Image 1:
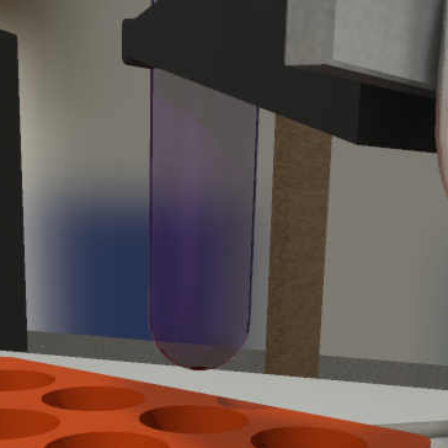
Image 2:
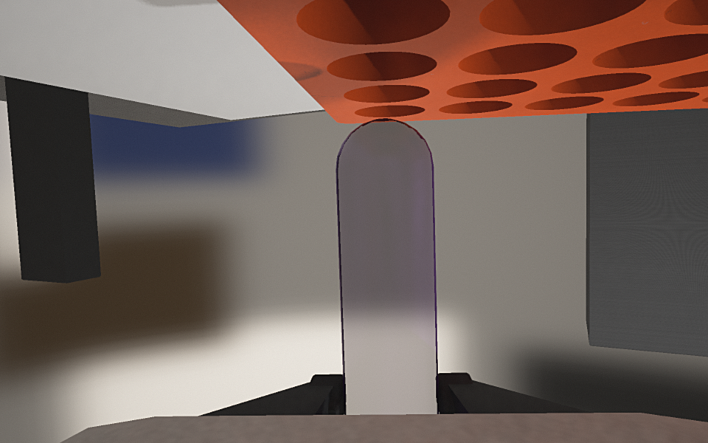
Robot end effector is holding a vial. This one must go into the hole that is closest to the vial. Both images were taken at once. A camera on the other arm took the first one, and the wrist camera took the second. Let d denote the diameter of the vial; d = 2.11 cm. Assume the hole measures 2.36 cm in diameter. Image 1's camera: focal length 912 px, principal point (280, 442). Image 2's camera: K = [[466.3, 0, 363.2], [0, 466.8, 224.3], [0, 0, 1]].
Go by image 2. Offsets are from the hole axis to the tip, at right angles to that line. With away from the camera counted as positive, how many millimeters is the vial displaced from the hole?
-0.9 mm
